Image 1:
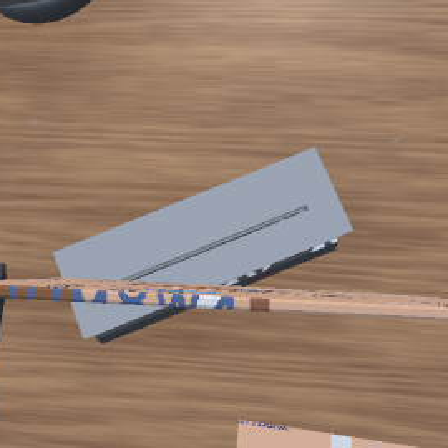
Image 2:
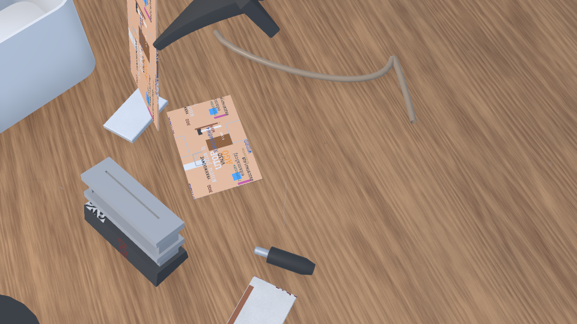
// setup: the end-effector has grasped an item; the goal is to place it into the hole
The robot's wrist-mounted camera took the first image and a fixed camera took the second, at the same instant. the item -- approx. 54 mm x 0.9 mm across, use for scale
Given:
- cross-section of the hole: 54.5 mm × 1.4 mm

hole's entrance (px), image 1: [213, 245]
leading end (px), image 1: [223, 288]
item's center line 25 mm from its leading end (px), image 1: [237, 291]
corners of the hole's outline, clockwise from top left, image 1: [120, 280], [303, 206], [305, 211], [122, 285]
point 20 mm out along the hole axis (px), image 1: [214, 240]
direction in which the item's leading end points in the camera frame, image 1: [0.04, 0.25, 0.97]
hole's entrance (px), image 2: [131, 194]
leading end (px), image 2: [144, 99]
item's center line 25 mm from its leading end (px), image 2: [143, 65]
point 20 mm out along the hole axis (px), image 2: [130, 175]
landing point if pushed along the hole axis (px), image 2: [149, 189]
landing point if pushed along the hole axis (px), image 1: [213, 293]

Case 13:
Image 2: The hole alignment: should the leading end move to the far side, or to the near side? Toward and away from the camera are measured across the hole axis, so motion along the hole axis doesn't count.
near side

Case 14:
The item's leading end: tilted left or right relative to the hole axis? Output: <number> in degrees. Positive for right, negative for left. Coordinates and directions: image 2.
-1

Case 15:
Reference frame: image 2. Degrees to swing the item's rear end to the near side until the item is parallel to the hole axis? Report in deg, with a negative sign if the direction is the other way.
3

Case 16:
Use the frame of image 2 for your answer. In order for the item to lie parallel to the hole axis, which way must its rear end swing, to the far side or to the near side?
near side

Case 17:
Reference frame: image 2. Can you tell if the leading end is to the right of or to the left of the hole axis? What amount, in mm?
right, 12 mm

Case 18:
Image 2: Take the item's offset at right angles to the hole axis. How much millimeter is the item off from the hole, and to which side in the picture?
12 mm to the right

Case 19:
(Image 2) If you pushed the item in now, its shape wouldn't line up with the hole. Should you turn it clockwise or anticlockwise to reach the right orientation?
Turn it anticlockwise.

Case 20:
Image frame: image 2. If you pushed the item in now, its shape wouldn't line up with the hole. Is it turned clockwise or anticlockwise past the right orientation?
It's turned clockwise past it.

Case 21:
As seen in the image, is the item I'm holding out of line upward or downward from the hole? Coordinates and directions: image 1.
downward

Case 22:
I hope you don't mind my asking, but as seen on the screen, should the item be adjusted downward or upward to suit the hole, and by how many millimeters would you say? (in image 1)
Upward, 12 mm
